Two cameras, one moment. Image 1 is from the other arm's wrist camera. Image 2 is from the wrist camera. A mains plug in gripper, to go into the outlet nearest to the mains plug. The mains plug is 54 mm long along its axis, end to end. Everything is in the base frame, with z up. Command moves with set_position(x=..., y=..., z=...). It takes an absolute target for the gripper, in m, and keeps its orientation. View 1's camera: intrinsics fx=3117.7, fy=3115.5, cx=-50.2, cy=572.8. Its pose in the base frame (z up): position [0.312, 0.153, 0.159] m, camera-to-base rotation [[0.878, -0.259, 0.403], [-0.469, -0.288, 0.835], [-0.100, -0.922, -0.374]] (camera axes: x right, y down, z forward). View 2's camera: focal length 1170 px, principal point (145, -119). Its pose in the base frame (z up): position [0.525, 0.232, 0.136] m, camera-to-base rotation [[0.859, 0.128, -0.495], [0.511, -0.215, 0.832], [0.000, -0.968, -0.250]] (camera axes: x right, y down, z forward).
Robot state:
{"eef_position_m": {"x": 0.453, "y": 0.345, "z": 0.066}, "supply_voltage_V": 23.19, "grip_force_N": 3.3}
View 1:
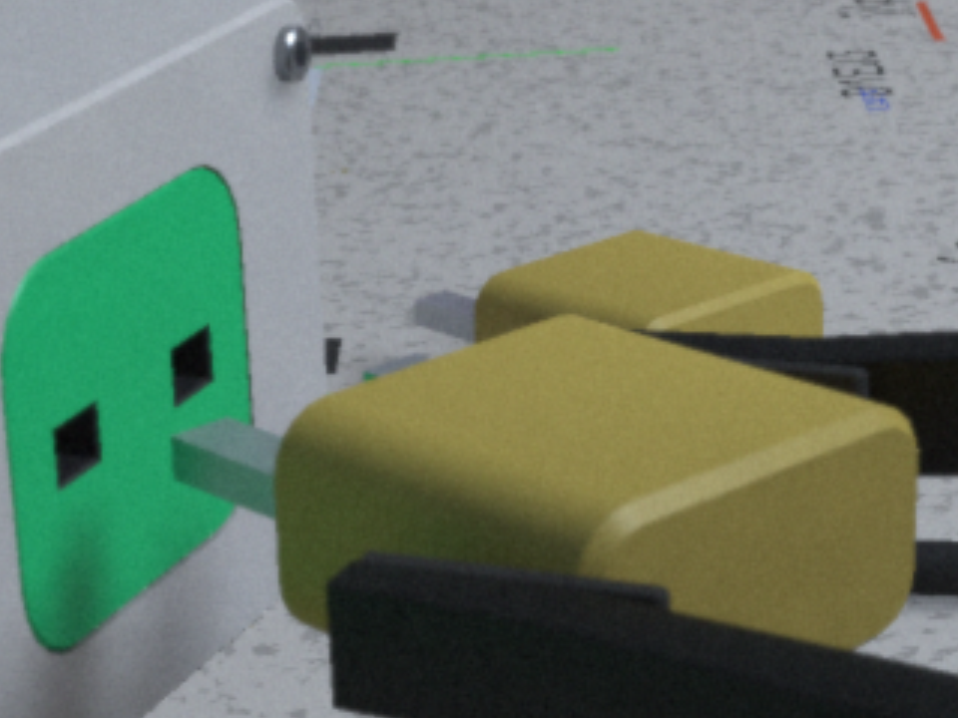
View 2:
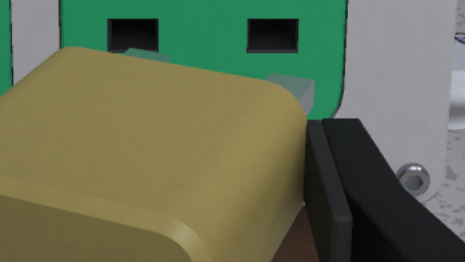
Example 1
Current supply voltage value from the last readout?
23.19 V

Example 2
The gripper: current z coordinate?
0.066

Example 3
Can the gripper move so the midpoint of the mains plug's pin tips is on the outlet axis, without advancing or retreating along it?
set_position(x=0.451, y=0.344, z=0.066)
